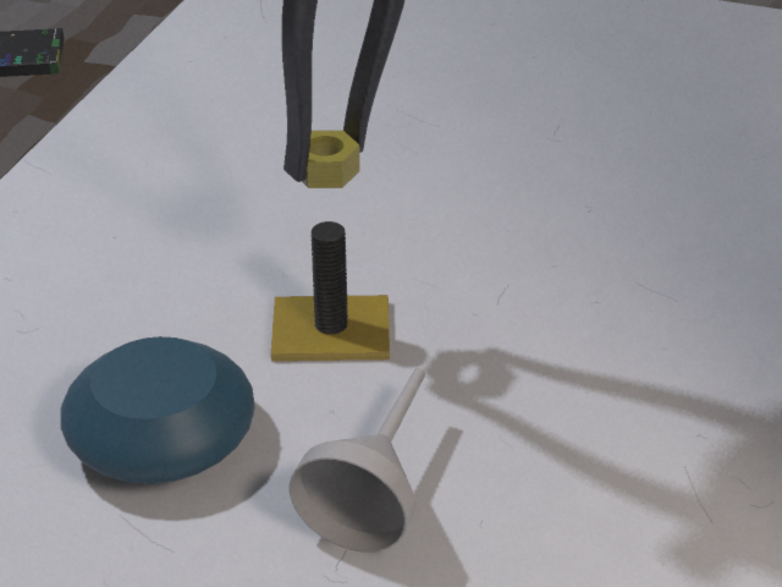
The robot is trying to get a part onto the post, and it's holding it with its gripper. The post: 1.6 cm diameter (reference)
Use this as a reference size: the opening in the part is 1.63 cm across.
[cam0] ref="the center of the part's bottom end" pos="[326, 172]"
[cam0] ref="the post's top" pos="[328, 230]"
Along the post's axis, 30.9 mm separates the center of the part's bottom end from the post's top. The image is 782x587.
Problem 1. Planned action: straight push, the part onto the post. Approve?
Yes. It's lined up and straight, so push it straight on.

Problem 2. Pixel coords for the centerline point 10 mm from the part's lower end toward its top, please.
[325, 152]

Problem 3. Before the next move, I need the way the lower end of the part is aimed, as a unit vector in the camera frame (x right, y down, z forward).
[0.01, 0.79, 0.62]

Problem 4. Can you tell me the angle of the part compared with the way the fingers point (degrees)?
12.4

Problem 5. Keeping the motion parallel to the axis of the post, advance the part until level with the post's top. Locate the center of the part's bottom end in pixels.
[328, 230]

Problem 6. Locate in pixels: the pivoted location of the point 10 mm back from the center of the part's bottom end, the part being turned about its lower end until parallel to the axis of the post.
[325, 152]
